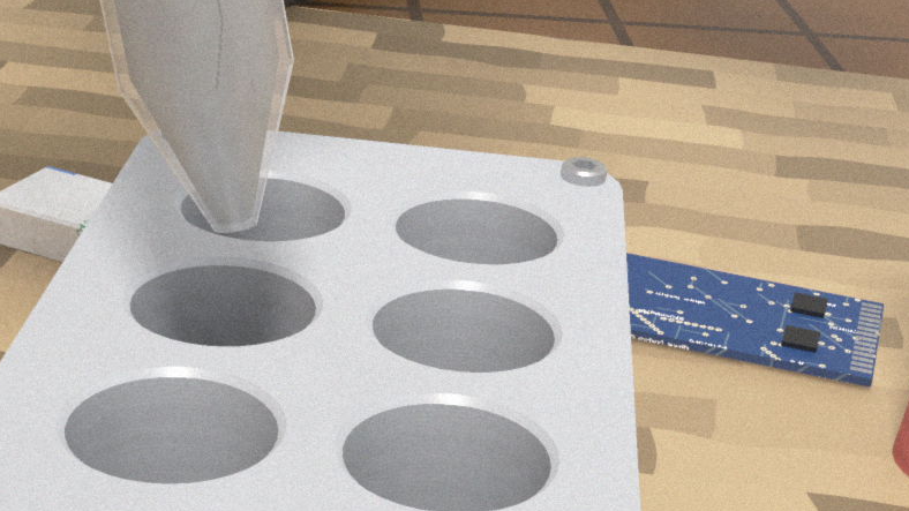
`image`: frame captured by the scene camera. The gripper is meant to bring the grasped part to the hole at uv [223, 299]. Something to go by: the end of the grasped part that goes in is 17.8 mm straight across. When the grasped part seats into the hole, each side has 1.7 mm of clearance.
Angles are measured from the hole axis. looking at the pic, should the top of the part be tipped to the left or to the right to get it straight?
right
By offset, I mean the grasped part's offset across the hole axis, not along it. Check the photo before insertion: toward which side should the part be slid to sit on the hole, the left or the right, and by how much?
The left, 1.1 mm
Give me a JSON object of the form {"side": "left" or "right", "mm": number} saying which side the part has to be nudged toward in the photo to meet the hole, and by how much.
{"side": "left", "mm": 1.1}
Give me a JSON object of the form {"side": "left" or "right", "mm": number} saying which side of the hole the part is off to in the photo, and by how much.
{"side": "right", "mm": 1.1}
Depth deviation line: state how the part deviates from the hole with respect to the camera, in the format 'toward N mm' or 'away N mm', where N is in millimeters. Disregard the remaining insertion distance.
toward 14.2 mm
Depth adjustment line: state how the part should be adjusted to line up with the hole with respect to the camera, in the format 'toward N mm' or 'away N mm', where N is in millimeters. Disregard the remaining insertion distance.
away 14.2 mm
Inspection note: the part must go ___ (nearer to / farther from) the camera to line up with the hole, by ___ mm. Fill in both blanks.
Farther from, 14.2 mm
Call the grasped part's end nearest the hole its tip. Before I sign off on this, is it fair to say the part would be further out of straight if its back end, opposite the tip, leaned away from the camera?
Yes
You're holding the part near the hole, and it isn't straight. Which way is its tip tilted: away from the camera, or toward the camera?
toward
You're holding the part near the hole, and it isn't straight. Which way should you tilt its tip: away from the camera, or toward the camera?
away
